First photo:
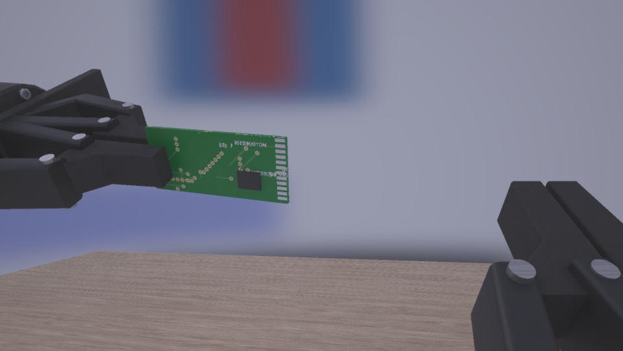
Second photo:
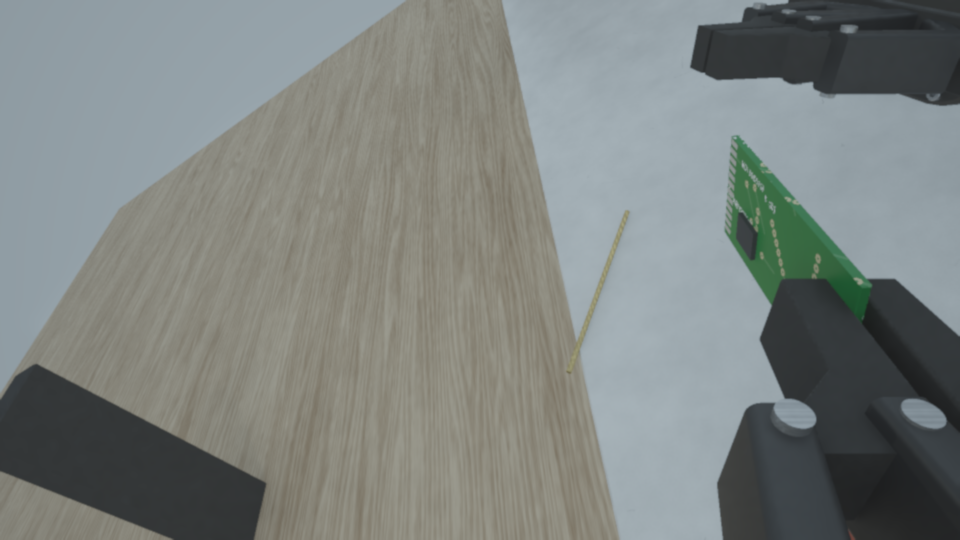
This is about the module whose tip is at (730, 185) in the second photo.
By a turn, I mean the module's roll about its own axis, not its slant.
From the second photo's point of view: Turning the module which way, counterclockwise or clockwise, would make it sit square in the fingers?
Clockwise

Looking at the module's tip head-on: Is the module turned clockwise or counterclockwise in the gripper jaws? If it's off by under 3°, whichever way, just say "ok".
Clockwise
